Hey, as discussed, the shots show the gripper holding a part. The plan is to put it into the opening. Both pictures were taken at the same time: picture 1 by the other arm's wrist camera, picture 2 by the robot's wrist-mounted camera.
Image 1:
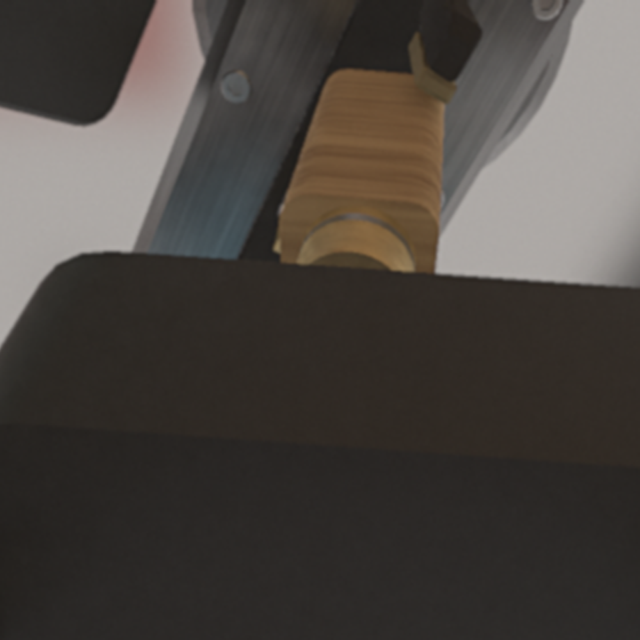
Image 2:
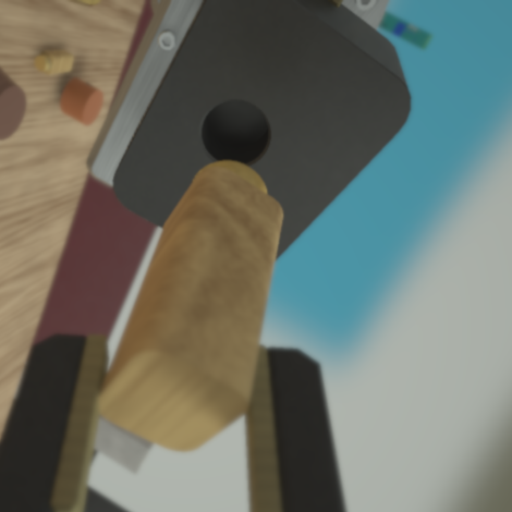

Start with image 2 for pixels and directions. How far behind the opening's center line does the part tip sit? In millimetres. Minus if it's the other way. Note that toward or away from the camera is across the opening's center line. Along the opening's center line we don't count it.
-1.2
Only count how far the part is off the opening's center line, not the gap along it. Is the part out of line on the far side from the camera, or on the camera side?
On the camera side, 1.2 mm.
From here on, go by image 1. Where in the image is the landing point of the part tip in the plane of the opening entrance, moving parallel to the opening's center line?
[330, 449]
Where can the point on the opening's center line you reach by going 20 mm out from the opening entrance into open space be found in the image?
[368, 294]
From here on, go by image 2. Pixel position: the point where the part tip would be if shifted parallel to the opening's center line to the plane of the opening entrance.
[241, 129]
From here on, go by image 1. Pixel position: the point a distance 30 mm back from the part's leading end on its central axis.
[378, 144]
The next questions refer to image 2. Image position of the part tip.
[229, 194]
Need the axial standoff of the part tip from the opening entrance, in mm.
18.9 mm
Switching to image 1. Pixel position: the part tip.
[350, 304]
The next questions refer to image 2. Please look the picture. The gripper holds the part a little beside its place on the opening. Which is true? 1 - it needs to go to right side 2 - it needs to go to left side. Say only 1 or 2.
2
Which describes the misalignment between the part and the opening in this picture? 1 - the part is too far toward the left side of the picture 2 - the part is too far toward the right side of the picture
2
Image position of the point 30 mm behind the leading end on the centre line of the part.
[179, 365]
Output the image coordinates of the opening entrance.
[234, 135]
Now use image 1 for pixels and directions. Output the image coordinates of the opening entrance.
[351, 447]
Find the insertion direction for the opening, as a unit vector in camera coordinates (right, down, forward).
[-0.05, 0.72, -0.69]
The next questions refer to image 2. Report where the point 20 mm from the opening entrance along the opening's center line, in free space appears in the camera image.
[220, 205]
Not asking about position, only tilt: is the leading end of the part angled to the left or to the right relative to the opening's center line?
Right
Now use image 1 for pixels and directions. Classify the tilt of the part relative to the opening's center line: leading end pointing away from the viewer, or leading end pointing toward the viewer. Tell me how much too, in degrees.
Away, 3°
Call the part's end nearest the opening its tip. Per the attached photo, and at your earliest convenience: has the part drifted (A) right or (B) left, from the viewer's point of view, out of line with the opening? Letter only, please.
B
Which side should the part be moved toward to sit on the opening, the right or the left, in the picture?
right
